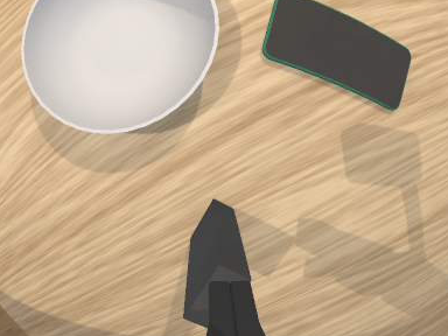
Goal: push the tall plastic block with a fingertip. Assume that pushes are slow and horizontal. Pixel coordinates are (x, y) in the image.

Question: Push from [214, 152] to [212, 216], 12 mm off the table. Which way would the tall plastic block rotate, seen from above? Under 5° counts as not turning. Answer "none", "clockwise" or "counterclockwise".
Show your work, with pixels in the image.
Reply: In the image, it goes mostly down.
The center of mass is at [213, 253]. Projected to the push's height, it's at [212, 227].
The push's line passes through the center of mass.
Pushing down, through the center of mass, slides it with almost no turn.
Answer: none
